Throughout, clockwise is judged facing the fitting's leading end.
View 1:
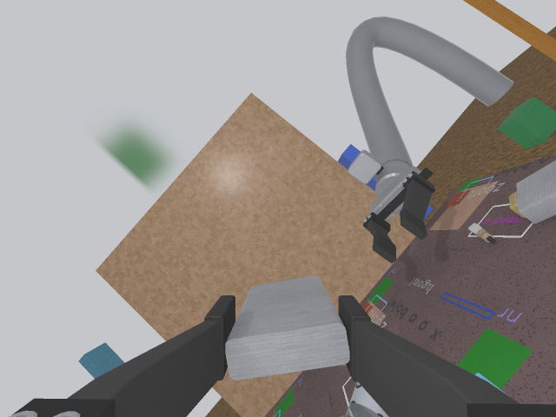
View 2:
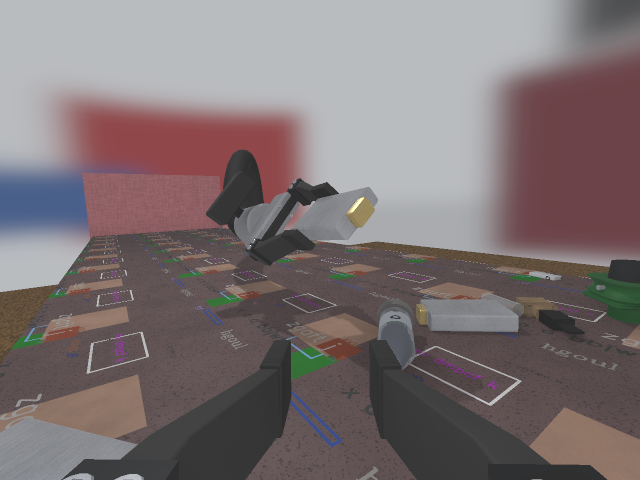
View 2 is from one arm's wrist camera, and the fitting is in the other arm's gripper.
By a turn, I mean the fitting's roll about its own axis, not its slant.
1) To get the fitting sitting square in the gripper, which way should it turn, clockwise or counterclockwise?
Counterclockwise
